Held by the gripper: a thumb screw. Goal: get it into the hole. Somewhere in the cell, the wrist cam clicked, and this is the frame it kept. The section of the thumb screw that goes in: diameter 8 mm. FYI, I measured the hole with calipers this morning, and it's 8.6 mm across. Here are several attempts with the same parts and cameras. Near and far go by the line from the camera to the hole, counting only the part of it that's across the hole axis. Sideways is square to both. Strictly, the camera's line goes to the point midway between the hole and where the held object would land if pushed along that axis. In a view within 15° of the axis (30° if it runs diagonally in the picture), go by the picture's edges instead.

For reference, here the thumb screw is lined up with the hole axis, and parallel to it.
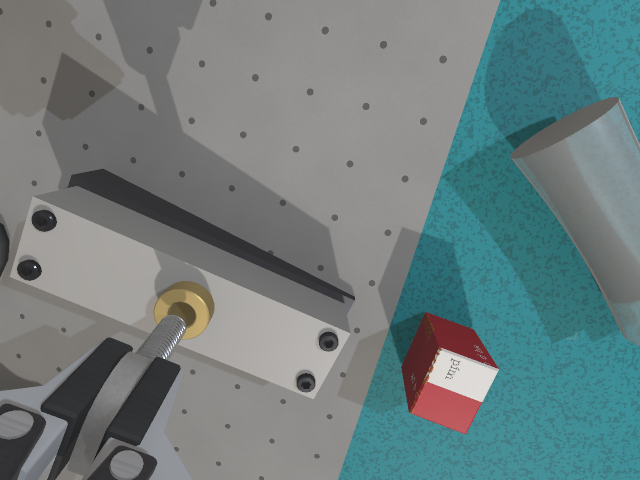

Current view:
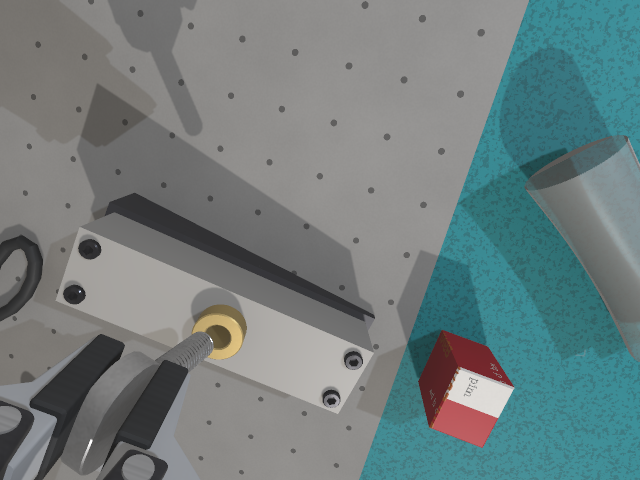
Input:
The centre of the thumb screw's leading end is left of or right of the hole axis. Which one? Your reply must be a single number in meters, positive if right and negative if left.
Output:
-0.0034
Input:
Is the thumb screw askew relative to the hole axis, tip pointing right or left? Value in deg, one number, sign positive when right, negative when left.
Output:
16
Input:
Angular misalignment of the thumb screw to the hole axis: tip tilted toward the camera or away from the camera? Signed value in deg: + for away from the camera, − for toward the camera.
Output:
2
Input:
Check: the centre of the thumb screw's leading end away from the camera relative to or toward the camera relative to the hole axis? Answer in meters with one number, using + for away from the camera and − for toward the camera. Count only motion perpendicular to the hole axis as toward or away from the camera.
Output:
-0.0047
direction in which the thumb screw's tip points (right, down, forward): [0.22, -0.11, 0.97]

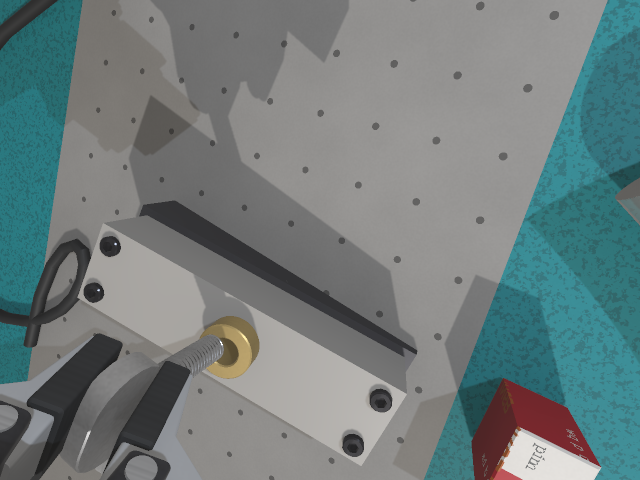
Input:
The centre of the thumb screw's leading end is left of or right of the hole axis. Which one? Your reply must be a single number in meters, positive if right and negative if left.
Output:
-0.0034
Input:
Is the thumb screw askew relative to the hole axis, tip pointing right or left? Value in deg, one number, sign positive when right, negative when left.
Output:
8
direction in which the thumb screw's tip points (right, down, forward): [0.32, -0.09, 0.94]

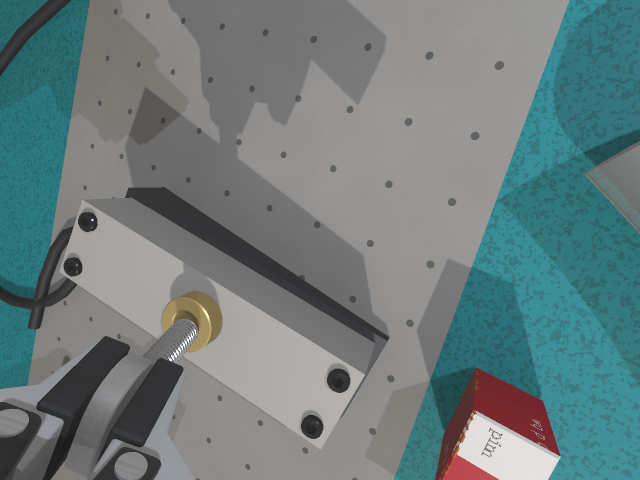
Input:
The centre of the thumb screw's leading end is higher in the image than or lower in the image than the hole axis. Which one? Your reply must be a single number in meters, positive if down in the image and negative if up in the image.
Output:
0.0014
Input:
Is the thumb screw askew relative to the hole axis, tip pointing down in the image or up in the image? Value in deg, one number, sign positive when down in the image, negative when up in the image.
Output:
-11
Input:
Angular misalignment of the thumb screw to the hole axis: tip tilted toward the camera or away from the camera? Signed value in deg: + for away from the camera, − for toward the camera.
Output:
6
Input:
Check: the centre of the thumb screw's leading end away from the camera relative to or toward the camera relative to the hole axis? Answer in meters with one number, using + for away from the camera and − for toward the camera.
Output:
-0.0012
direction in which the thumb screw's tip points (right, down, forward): [0.09, -0.23, 0.97]

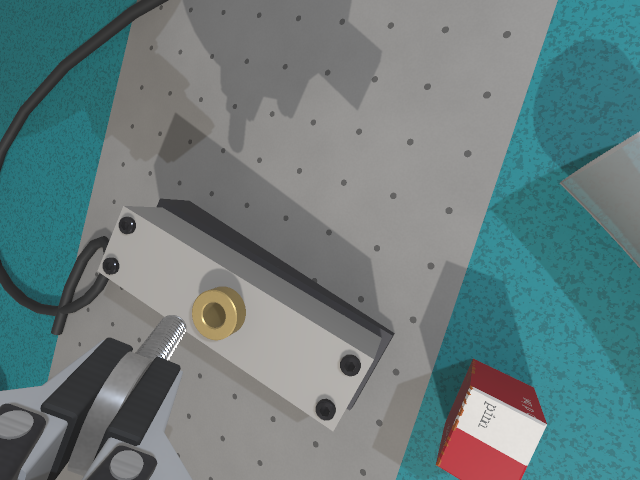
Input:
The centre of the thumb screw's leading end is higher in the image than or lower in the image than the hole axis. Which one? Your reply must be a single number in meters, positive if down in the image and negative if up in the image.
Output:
-0.0019
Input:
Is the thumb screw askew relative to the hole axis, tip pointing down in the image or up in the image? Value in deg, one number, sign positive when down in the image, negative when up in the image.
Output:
-19
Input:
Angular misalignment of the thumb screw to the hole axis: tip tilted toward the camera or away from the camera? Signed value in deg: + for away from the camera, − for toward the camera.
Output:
10
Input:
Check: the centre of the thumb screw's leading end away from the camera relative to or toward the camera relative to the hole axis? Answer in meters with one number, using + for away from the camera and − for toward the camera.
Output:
0.0015
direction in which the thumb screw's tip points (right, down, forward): [-0.01, -0.27, 0.96]

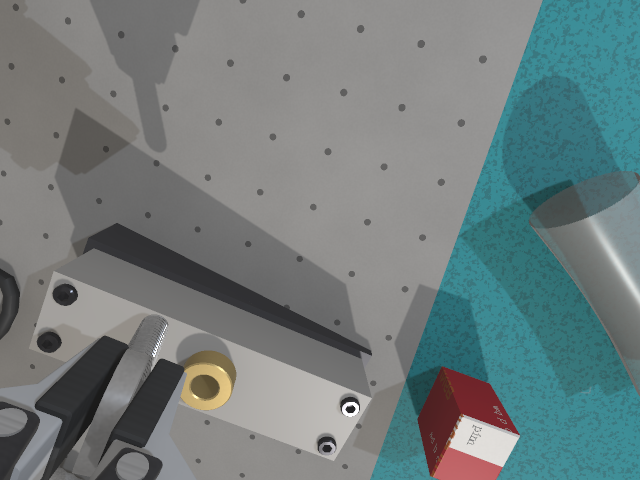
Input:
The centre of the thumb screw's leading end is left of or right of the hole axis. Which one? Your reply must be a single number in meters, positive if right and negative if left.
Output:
-0.0214
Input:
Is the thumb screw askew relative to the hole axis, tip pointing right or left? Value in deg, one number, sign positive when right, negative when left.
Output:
-7
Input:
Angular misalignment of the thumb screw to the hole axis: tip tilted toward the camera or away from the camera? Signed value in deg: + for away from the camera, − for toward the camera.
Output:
4
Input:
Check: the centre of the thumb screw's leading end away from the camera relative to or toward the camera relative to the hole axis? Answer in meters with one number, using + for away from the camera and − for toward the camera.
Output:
-0.0126
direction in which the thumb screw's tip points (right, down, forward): [-0.16, -0.26, 0.95]
